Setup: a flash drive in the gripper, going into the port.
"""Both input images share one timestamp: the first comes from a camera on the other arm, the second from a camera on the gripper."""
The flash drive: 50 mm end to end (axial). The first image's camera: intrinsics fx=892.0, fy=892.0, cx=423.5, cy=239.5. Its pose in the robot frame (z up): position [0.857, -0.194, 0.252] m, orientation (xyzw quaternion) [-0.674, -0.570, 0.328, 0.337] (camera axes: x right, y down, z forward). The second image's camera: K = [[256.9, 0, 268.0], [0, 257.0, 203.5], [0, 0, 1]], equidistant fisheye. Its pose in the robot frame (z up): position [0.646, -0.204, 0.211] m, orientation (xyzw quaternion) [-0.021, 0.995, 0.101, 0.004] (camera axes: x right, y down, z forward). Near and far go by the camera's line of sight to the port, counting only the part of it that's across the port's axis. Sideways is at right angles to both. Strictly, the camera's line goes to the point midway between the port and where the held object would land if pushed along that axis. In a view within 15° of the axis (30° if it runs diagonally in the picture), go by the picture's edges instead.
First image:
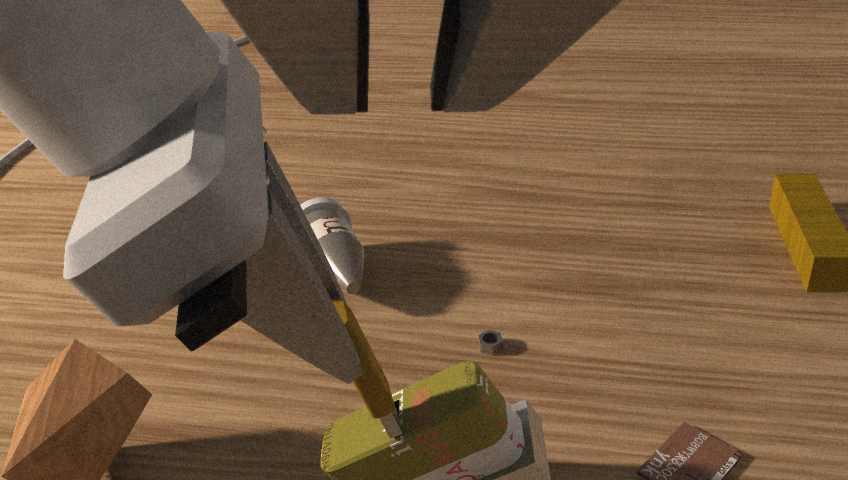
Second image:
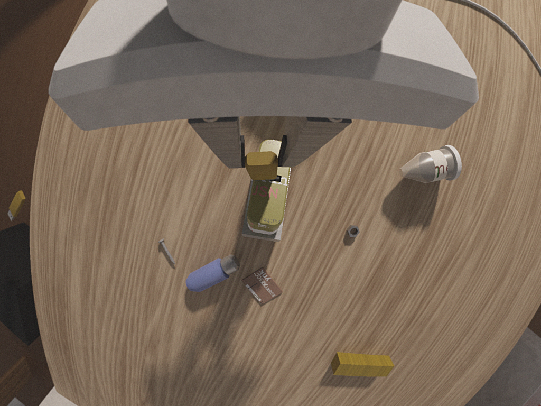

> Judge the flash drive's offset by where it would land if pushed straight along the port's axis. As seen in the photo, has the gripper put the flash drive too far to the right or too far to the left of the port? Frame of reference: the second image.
It has put it too far to the left.

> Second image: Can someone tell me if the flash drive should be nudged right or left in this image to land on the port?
It should be nudged right.

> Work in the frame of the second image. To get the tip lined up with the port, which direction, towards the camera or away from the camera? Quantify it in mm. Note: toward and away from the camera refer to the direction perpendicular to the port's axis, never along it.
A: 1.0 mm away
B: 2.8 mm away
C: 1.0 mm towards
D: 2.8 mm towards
A

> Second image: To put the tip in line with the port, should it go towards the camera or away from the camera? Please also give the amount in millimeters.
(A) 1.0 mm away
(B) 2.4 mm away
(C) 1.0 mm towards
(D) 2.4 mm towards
A

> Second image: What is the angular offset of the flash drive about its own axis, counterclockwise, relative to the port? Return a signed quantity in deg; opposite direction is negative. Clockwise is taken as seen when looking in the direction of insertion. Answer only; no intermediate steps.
+11.7

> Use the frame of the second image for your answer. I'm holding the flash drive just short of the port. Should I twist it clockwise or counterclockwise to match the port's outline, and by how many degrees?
Clockwise, 11.7 degrees.

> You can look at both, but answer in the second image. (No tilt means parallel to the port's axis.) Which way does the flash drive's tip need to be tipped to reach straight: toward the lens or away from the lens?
Toward the lens, by 13.1°.

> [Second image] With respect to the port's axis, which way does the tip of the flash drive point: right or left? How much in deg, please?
2.7 degrees right
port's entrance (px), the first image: (392, 415)
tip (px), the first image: (393, 423)
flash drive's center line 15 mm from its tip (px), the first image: (377, 393)
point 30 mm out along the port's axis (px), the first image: (341, 356)
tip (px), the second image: (264, 176)
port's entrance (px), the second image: (272, 177)
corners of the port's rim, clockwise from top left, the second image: (263, 172), (281, 175), (280, 182), (262, 179)
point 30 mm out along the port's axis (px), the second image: (276, 157)
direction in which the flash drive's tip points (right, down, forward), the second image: [0.02, 0.07, 1.00]
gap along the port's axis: 1.1 mm
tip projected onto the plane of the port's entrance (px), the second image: (264, 177)
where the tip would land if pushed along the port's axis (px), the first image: (394, 425)

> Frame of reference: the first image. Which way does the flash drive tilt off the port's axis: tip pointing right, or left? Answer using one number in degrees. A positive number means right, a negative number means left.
-10.0

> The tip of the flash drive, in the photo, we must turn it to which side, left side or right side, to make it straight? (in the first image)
right
